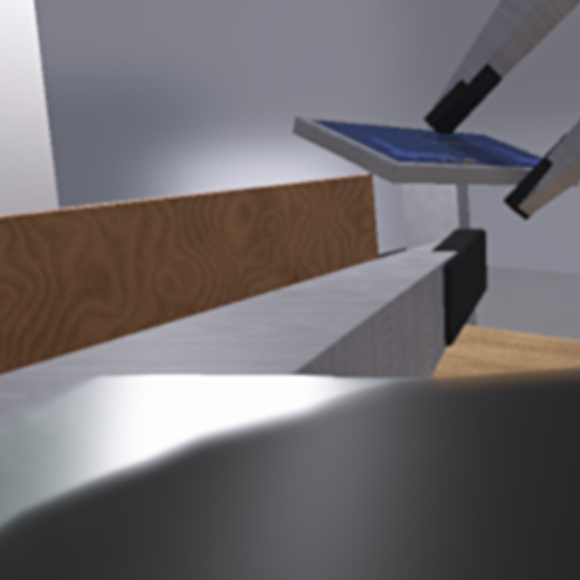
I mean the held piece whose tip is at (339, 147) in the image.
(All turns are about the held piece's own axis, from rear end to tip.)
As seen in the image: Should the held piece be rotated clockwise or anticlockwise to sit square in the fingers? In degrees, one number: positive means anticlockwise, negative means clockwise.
-18
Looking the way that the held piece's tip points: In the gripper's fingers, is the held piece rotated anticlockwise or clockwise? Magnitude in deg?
clockwise, 18°
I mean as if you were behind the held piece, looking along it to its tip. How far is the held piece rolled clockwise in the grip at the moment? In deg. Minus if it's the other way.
18
